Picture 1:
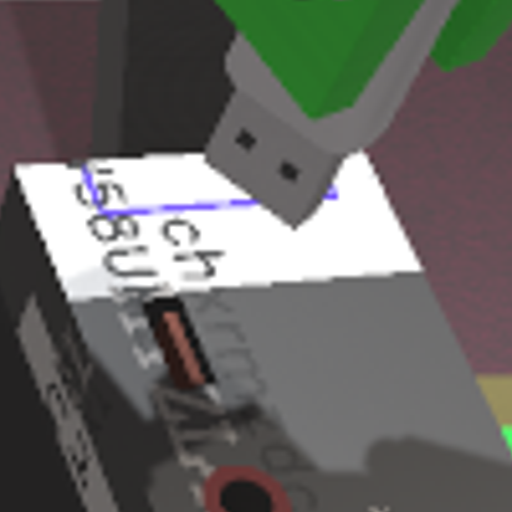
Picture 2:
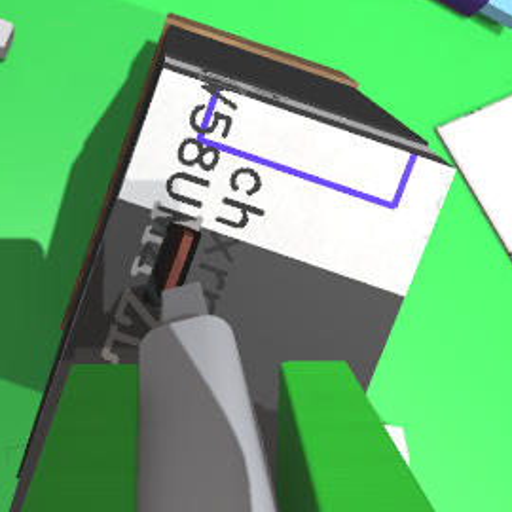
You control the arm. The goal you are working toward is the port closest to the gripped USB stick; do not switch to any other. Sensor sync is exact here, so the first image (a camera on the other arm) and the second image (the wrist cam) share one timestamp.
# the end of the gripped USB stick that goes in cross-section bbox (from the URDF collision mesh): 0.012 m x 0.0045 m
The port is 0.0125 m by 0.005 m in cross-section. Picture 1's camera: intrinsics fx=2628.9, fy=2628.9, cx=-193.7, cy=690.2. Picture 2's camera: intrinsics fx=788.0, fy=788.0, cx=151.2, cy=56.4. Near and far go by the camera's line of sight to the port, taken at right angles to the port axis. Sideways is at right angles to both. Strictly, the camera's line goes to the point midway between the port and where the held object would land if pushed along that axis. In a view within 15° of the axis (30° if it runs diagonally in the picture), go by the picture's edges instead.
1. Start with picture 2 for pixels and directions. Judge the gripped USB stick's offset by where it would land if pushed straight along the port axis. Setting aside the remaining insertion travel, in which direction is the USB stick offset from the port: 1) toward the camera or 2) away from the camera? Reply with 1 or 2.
1

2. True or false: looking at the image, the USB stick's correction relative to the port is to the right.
False

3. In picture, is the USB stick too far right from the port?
Yes

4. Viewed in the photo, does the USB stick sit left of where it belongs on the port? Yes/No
No

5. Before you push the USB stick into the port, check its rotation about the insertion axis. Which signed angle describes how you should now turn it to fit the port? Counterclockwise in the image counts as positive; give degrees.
-34°

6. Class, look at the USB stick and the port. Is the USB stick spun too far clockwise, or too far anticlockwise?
anticlockwise

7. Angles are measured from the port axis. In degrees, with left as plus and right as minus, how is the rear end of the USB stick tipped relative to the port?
-3°

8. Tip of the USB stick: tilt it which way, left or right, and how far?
3° to the right

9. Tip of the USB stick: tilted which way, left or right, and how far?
3° to the left
